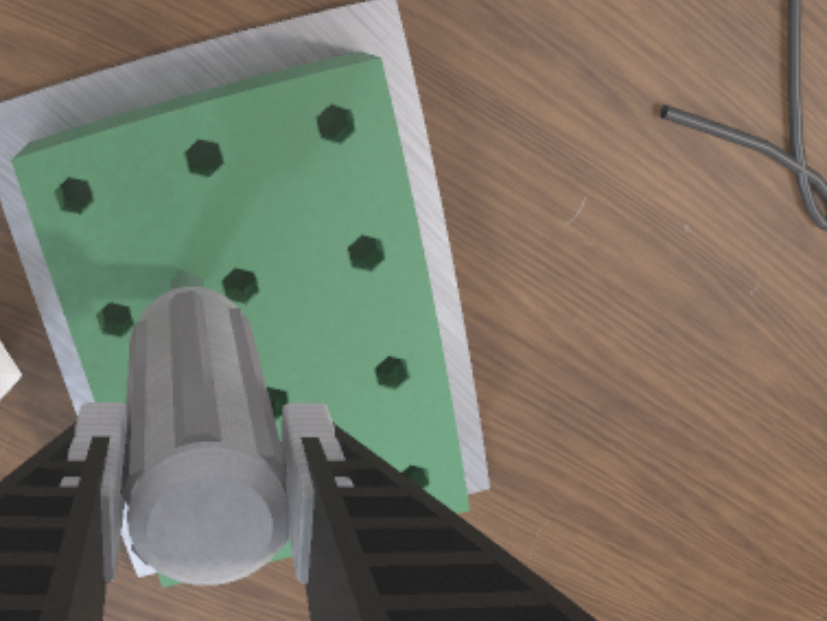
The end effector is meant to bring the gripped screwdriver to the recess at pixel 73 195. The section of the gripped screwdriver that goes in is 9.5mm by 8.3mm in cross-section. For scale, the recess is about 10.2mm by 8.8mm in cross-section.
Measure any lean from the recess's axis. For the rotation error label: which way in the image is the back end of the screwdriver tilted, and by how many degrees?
Right, 2°
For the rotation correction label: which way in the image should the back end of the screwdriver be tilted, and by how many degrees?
Left, 2°
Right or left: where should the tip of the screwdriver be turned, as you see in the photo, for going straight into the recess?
right
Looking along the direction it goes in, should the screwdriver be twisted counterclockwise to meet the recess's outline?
Yes.
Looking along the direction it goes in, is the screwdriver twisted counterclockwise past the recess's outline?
No.
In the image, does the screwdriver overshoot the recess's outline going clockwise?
Yes.
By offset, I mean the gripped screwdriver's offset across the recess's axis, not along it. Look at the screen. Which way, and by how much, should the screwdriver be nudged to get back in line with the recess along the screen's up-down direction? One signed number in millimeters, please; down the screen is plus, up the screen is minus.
-23.8 mm
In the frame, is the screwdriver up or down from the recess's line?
It's down from the line in the frame.
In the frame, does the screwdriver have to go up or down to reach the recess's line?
It has to go up in the frame.
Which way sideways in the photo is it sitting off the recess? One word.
right
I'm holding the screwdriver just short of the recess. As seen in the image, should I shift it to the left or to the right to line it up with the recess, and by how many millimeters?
To the left, 28.3 mm
